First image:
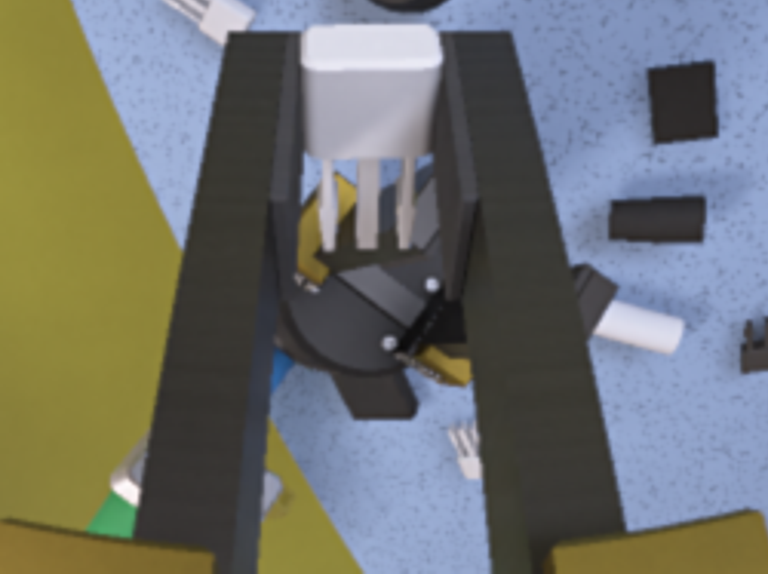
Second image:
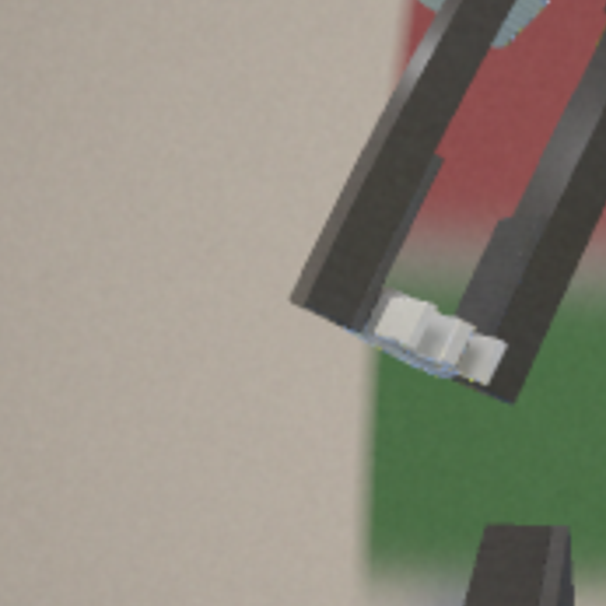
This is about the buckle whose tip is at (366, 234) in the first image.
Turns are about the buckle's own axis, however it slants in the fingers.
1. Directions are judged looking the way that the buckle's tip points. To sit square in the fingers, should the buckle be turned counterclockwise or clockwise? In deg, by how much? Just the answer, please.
1° clockwise

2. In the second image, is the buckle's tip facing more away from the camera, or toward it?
toward
